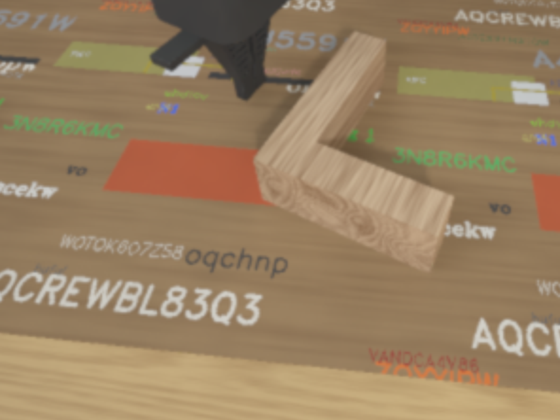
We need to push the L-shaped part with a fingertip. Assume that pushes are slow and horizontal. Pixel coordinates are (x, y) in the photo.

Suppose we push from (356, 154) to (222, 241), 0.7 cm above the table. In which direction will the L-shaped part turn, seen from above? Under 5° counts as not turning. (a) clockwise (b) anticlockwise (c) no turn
a
